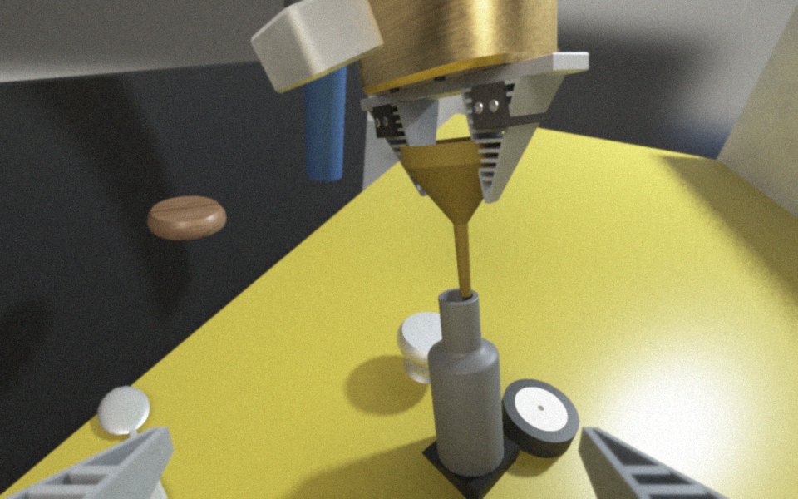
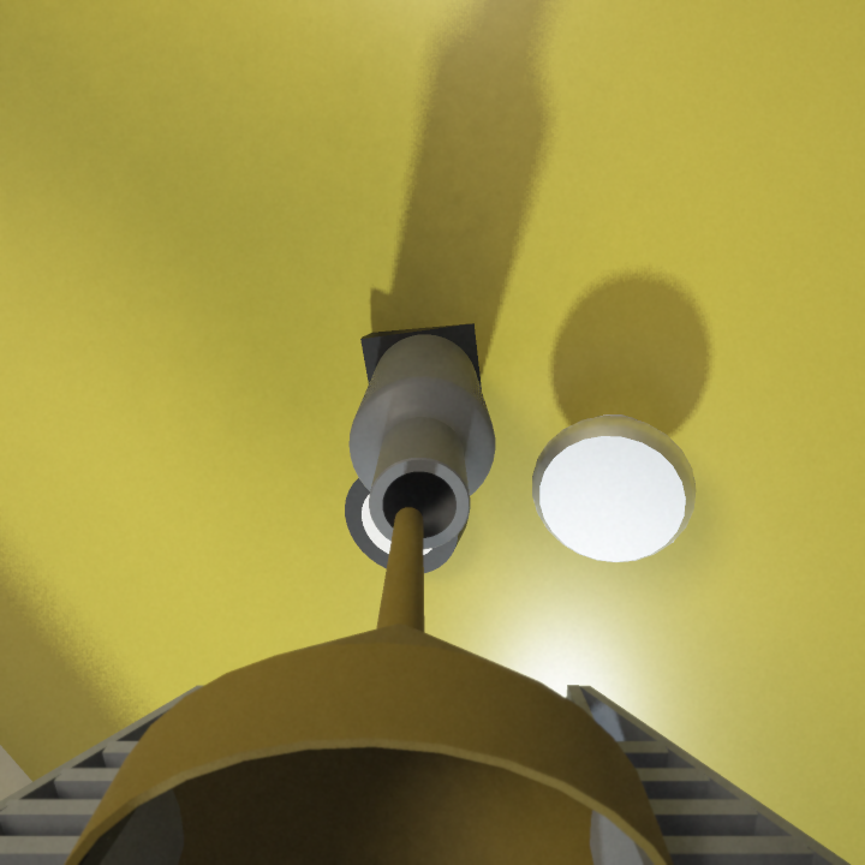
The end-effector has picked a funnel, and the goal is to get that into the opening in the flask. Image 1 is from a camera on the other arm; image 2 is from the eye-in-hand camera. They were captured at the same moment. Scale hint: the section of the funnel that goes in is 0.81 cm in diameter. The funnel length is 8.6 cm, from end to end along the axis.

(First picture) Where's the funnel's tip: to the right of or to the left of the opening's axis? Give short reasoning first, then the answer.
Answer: Tip at (465, 294), opening at (458, 295)
Gap along the axis ≈ 0.2 mm
Pushed straight in, it lands at (465, 294)
Its miss has a component of 7.6 px to the right
Scale that way ≈ 1.76 px/mm
Offset = 7.6 / 1.76 = 4.3 mm
So: Right
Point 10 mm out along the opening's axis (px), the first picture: (456, 279)
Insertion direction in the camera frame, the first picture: [0.11, 0.95, 0.29]
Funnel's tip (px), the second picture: (409, 520)
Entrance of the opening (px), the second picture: (419, 505)
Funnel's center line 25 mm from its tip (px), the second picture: (404, 582)
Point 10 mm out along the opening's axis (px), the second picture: (418, 526)
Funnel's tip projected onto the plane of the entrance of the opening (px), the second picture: (409, 519)
